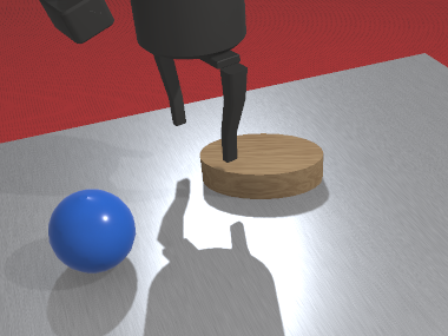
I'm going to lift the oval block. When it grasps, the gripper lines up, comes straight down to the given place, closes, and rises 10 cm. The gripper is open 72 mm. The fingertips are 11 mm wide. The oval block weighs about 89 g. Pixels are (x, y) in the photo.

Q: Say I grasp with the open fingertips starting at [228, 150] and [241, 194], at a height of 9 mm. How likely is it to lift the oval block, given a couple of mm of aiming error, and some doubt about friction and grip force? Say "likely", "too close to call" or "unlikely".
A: likely
